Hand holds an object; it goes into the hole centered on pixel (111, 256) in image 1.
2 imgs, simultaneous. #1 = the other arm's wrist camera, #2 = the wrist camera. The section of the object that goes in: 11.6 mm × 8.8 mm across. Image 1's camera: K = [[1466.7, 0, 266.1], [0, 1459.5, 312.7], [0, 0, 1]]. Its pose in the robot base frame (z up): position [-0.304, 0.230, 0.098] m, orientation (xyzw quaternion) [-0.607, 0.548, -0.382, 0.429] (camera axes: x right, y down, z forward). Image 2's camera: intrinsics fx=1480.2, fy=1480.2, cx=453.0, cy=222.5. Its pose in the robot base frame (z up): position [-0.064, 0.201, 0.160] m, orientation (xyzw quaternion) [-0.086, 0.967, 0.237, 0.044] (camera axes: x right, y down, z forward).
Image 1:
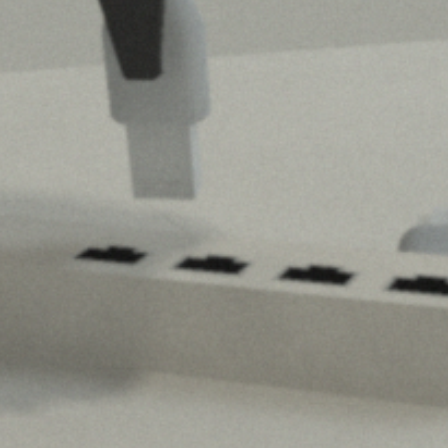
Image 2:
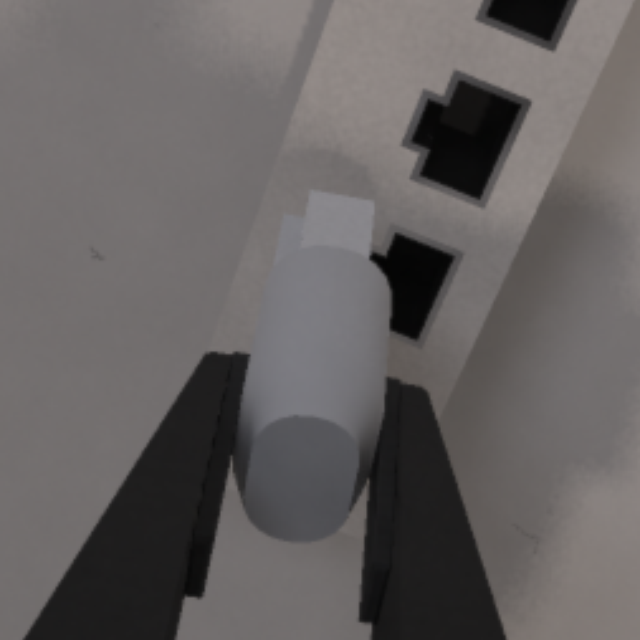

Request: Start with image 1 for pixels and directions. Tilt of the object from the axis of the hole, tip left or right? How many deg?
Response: Right, 3 deg
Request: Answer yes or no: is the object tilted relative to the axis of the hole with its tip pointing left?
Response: No
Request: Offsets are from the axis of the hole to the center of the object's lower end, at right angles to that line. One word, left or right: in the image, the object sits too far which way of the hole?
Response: right
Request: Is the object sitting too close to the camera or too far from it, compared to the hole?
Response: Too far
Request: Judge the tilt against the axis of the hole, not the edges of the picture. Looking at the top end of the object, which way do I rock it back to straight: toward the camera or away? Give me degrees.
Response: Away from the camera, 7°
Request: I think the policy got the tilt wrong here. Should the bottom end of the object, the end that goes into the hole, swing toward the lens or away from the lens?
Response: toward
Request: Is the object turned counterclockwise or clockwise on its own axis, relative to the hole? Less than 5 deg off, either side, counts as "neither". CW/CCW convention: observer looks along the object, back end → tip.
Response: Counterclockwise
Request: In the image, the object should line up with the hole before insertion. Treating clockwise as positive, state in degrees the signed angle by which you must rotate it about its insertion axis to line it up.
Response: +9°
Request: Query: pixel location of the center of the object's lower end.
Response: (168, 193)
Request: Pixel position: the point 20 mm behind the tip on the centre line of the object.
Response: (158, 89)
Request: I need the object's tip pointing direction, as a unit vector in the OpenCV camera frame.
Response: [0.05, 0.89, 0.46]
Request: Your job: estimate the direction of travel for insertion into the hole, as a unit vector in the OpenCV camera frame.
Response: [0.01, 0.94, 0.34]
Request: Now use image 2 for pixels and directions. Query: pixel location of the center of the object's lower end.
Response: (333, 242)
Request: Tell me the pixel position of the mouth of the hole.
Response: (406, 287)
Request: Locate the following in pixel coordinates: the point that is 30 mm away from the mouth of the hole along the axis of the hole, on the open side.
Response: (357, 444)
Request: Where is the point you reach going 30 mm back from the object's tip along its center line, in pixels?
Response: (308, 423)
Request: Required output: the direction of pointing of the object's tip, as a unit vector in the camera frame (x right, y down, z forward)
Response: [0.00, -0.50, 0.87]
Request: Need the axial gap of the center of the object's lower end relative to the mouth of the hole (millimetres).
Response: 10 mm
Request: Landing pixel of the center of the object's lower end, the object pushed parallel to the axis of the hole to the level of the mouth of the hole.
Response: (351, 199)
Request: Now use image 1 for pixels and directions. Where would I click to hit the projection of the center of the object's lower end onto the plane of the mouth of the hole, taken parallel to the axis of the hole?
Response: (169, 245)
